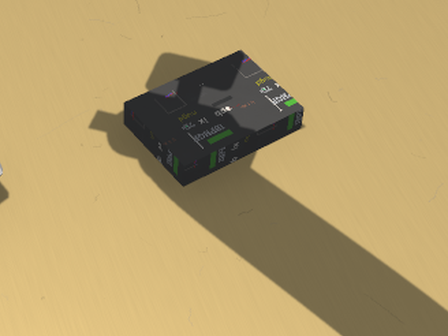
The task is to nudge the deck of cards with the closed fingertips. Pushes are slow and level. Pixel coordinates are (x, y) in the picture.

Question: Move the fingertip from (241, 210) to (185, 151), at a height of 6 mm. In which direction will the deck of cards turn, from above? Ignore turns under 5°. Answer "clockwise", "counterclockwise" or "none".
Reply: clockwise
